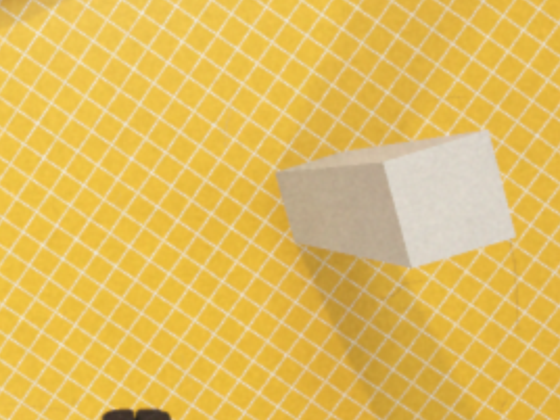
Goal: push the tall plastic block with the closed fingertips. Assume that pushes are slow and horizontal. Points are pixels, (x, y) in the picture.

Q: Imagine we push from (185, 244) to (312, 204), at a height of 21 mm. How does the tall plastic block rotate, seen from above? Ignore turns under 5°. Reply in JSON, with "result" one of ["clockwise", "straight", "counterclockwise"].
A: {"result": "straight"}
